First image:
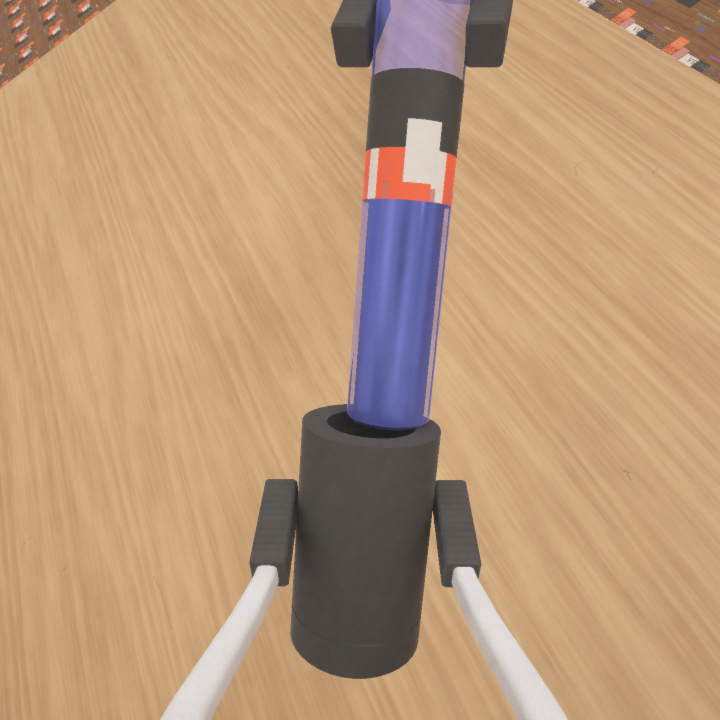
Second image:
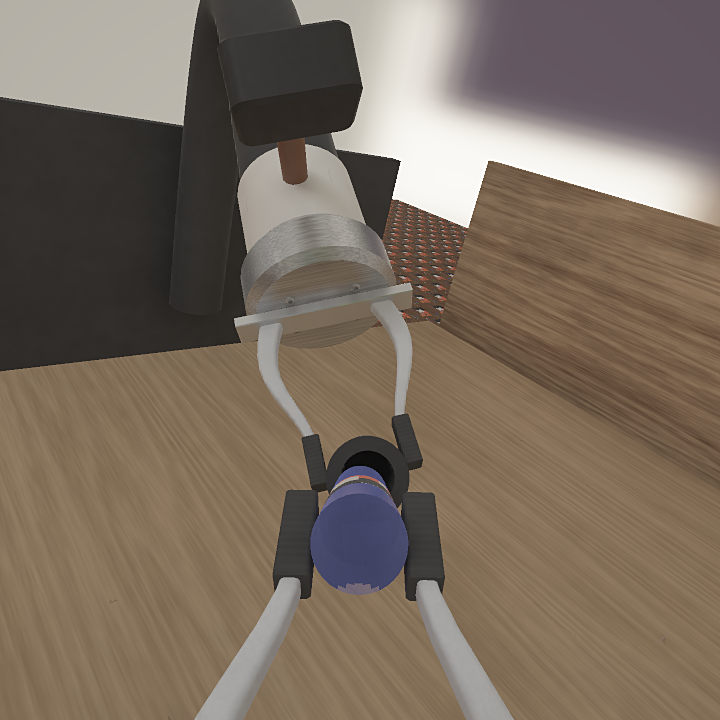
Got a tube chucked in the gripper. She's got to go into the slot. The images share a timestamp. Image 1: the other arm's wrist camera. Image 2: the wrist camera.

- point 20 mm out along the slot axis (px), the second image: [368, 482]
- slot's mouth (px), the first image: [371, 423]
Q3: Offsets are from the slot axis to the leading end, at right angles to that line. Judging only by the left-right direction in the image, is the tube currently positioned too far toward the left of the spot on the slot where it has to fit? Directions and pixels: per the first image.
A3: No
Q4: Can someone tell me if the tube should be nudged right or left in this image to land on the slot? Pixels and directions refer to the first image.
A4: It should be nudged left.
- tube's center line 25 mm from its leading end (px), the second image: [360, 499]
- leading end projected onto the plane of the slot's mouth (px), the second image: [360, 492]
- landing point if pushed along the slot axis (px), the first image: [387, 418]
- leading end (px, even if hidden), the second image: [360, 492]
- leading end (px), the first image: [387, 418]
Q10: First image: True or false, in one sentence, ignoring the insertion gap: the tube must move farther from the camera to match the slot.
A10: False, it must not move farther from the camera.
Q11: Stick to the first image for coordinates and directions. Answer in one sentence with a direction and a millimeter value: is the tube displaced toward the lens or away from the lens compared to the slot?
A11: It is displaced 5.0 mm away from the lens.
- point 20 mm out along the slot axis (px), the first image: [378, 343]
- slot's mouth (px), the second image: [367, 478]
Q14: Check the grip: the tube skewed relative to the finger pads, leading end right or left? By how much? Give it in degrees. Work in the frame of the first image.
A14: 0°
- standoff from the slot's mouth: 0.2 mm
